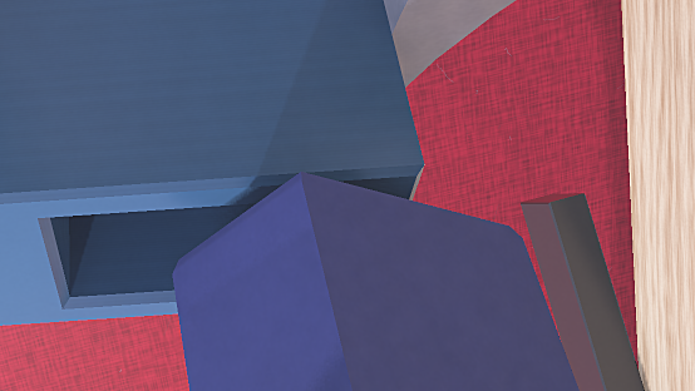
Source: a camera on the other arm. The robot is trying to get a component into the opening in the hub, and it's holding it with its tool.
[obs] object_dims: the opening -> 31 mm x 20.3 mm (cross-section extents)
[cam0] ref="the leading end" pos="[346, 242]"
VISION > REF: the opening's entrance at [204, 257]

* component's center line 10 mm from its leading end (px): [371, 337]
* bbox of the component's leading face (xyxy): [179, 171, 509, 297]
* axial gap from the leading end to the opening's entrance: 2.2 mm
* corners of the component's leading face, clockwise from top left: [179, 259], [301, 171], [509, 225], [381, 297]
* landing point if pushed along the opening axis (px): [342, 222]

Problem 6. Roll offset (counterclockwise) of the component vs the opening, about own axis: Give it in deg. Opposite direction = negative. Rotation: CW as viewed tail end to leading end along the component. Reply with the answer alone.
-37
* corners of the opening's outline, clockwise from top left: [48, 222], [361, 201], [338, 287], [70, 305]
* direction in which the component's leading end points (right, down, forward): [-0.12, -0.81, 0.57]

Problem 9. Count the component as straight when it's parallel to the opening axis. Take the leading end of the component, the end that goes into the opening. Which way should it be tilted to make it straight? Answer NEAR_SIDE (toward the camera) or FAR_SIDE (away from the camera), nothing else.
FAR_SIDE

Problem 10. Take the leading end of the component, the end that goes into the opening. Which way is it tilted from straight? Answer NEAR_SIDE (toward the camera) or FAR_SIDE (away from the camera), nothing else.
NEAR_SIDE

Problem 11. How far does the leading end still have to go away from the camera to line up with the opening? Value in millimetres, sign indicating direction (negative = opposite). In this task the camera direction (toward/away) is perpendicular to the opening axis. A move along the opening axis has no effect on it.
4.1

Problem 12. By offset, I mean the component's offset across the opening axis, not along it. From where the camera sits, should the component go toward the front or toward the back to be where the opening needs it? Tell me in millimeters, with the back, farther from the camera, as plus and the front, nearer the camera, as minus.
+4.1 mm
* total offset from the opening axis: 15.3 mm
